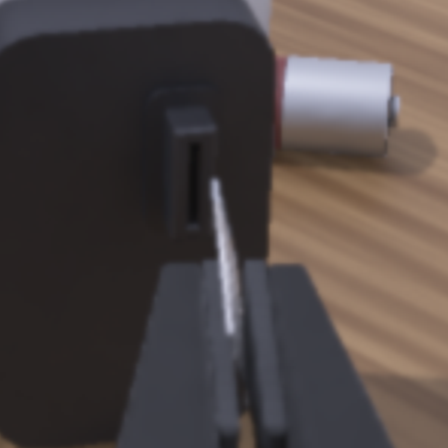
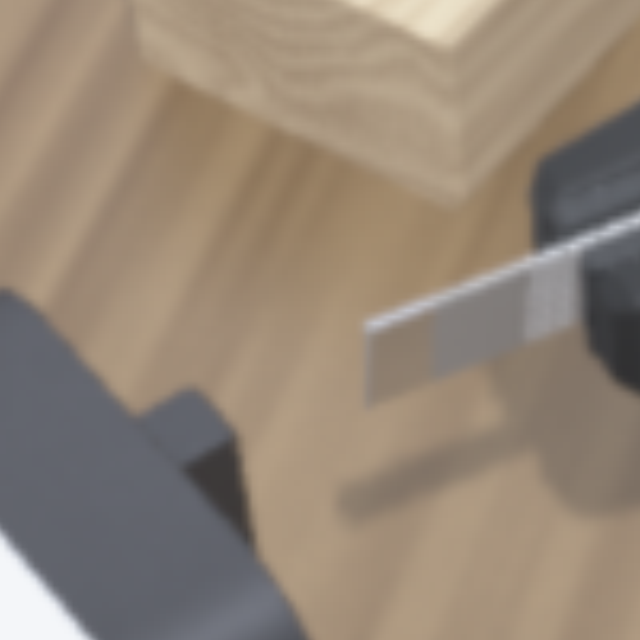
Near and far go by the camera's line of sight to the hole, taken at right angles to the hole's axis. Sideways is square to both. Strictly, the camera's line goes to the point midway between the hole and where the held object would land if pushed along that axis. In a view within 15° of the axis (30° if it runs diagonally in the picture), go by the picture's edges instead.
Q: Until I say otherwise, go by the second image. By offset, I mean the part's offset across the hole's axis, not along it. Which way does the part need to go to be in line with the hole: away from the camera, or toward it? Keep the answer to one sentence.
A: It needs to go away from the camera.
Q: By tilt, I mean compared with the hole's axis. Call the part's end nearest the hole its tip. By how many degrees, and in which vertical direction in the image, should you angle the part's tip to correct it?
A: 8° down
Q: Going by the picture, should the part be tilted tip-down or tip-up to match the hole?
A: tip-down
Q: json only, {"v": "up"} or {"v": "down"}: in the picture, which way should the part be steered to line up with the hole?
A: {"v": "down"}
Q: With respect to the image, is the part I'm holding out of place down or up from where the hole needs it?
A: up
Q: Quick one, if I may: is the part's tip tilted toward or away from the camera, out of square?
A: Away
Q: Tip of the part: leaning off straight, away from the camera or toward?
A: Away
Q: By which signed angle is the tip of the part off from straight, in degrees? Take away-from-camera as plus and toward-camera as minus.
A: +6°
